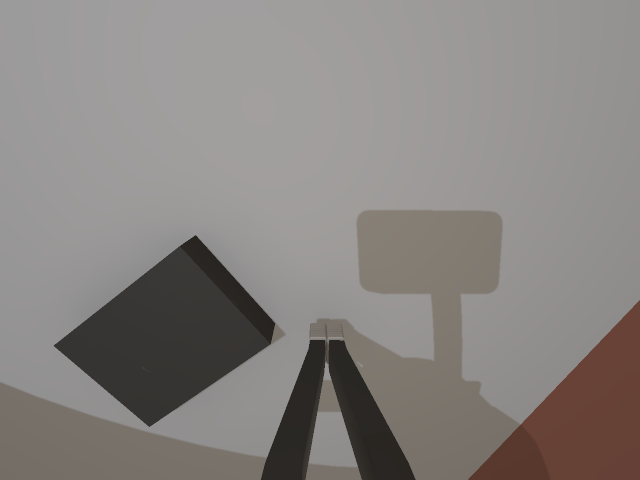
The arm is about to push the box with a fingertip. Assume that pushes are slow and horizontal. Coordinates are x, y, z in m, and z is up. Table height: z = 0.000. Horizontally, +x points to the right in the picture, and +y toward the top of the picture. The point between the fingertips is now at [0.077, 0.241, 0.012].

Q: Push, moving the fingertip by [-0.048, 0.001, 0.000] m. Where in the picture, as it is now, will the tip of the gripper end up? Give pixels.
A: [241, 335]

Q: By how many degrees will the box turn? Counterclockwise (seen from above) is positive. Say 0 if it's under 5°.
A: 0
